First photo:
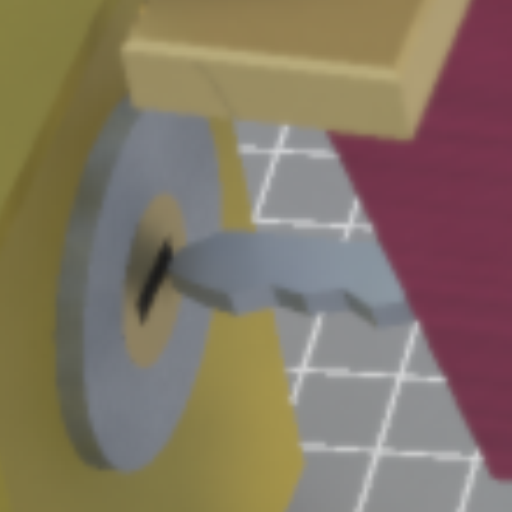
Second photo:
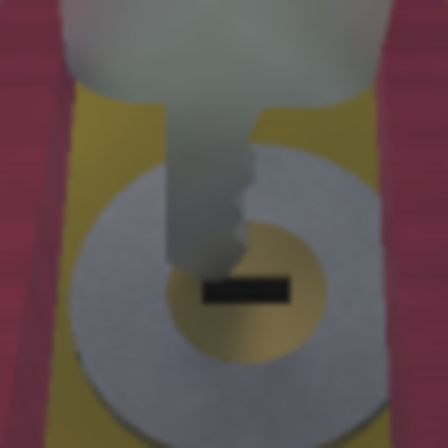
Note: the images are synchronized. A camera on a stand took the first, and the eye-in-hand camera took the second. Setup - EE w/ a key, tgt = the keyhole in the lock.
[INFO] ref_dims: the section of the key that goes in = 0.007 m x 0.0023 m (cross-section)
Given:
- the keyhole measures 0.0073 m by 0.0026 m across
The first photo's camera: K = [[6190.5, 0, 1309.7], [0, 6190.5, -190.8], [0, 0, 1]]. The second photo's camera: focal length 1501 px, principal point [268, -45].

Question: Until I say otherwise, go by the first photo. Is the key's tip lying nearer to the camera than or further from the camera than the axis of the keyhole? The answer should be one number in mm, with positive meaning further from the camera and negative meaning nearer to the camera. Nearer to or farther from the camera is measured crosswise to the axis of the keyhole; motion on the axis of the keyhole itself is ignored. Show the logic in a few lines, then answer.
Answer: The first photo: tip at [175, 270], keyhole at [154, 280]
The second photo: tip at [209, 265], keyhole at [246, 289]
Let g be the gap along the axis, d the offset away from the first photo's camera, and s the offset downward in the first photo
s ≈ -0.9 mm
In the first photo it looks 1.5 mm out along the axis: 0.94 g + 0.33 d = 1.5
In the second photo it looks -2.9 mm across the axis (right is positive): -0.63 d + 0.77 s = -2.9
Solving: g = 0.4 mm, d = 3.5 mm
Answer: 3.5
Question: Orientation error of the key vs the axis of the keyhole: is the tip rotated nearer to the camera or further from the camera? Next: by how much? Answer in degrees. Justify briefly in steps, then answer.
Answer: If it were straight, the key would be seen about 71° from end-on
It's seen about 64° from end-on
Its tail end leans 71 - 64 = 7° nearer to the camera, so its tip points further from the camera
Answer: 7° further
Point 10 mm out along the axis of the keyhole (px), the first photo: [283, 296]
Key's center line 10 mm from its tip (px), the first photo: [298, 281]
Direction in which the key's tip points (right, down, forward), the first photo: [-0.96, -0.07, 0.27]
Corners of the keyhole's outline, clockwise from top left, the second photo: [202, 275], [291, 275], [292, 304], [200, 304]
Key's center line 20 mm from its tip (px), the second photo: [216, 147]
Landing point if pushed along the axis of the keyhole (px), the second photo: [210, 268]
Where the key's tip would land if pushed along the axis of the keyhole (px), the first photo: [171, 269]
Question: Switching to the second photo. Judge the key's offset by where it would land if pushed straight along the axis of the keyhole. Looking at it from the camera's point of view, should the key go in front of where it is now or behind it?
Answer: front
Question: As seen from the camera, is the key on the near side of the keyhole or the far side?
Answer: far
